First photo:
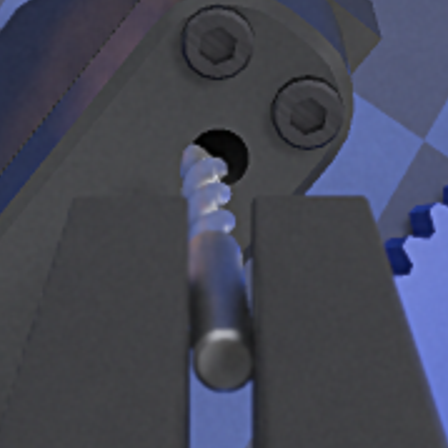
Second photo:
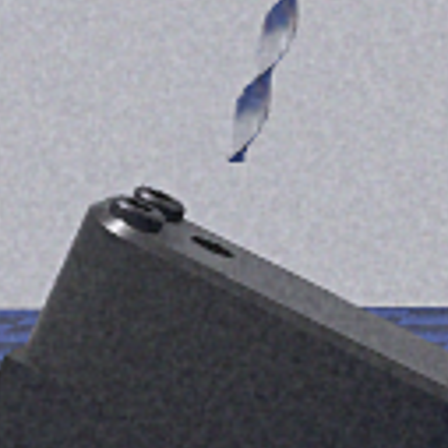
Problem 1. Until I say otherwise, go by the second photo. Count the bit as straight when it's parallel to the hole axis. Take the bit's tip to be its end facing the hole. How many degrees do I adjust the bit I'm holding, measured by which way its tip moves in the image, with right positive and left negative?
-6°
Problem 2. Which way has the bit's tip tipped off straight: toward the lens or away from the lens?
Away from the lens, by 2°.
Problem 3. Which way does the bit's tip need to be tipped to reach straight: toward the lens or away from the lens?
Toward the lens, by 2°.
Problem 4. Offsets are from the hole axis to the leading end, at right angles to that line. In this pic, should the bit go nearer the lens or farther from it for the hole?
Farther
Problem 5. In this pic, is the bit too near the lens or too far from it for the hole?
Too near
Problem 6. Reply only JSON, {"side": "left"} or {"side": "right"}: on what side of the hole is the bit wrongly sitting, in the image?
{"side": "left"}
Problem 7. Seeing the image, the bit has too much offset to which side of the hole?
The left
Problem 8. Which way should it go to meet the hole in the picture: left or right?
Right
